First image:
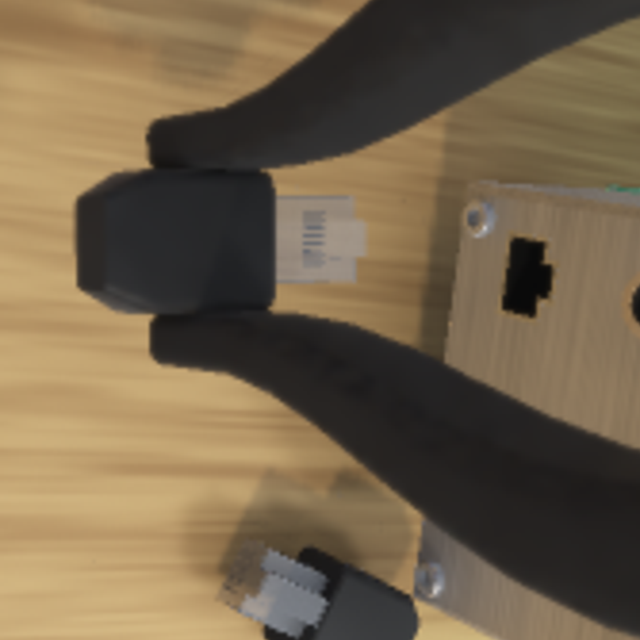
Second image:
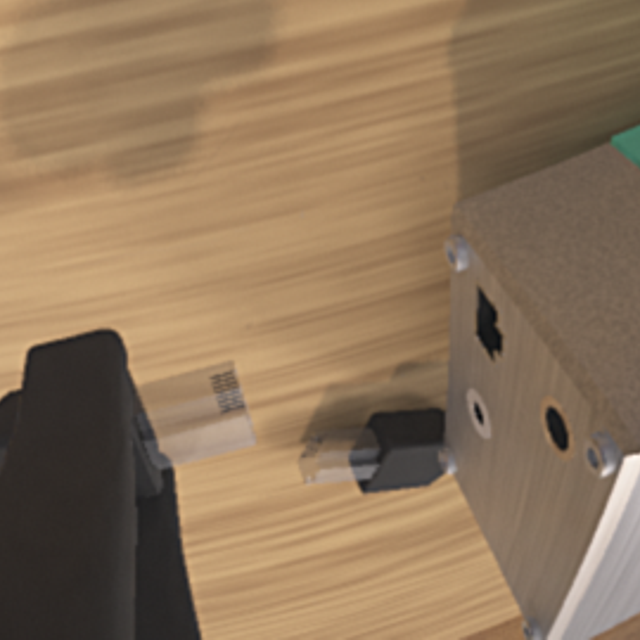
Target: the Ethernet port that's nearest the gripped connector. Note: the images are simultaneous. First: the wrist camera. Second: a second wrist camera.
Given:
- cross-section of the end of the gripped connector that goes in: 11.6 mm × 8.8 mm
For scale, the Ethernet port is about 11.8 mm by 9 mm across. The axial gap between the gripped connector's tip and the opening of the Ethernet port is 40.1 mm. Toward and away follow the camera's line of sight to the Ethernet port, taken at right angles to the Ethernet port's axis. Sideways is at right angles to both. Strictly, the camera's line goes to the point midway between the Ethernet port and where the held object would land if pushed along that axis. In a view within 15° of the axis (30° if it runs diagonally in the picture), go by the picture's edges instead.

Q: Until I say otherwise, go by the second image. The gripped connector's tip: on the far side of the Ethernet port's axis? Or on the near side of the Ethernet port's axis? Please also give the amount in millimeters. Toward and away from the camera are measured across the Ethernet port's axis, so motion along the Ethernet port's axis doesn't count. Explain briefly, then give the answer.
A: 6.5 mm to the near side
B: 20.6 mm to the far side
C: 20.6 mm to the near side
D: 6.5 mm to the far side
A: The second image: leading end at (245, 402), Ethernet port at (486, 324)
The first image: leading end at (340, 239), Ethernet port at (523, 276)
Let g be the gap along the axis, d the offset away from the second image's camera, and s the offset downward in the second image
s ≈ -0.8 mm
In the second image it looks 35.5 mm out along the axis: 0.94 g + 0.34 d = 35.5
In the first image it looks -4.9 mm across the axis (down is positive): 0.66 d + 0.75 s = -4.9
Solving: g = 40.1 mm, d = -6.5 mm
So: A
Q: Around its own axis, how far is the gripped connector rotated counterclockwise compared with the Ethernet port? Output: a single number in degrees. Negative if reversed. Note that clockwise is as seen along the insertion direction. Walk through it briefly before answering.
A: Across its leading end, its midline runs from (236, 373) to (253, 429)
Matched to the Ethernet port, that would run from (237, 377) to (252, 425)
So it's rolled about 9° counterclockwise
So: 9
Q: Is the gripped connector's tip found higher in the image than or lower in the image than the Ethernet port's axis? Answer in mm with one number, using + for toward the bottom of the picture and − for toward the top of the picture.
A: -0.8
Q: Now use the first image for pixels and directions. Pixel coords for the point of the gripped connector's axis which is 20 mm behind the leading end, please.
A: (218, 240)
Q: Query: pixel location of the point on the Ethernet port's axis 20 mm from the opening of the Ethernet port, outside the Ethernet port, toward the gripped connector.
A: (426, 275)
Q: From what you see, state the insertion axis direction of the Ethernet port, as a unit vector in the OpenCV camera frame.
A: [0.89, 0.01, 0.46]
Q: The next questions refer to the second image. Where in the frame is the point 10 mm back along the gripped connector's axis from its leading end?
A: (178, 420)
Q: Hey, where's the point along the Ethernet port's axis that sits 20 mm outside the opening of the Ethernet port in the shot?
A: (371, 367)
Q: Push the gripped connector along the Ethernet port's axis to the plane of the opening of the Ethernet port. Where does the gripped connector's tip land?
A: (498, 313)
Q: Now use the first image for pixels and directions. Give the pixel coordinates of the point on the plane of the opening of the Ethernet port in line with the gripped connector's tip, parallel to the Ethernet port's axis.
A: (546, 244)
